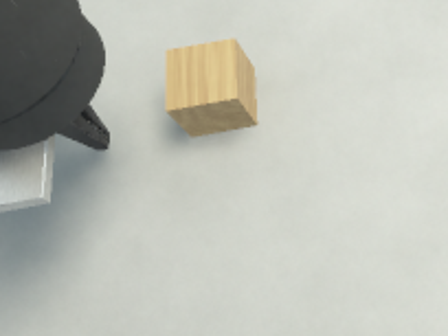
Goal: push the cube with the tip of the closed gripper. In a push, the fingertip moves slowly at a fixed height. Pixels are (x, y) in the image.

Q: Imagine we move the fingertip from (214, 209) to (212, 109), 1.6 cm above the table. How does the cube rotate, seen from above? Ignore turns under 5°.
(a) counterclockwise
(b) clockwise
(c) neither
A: c

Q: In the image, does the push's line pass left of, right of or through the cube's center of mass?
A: Through it

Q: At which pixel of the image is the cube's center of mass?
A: (212, 88)

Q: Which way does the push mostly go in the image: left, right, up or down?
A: up
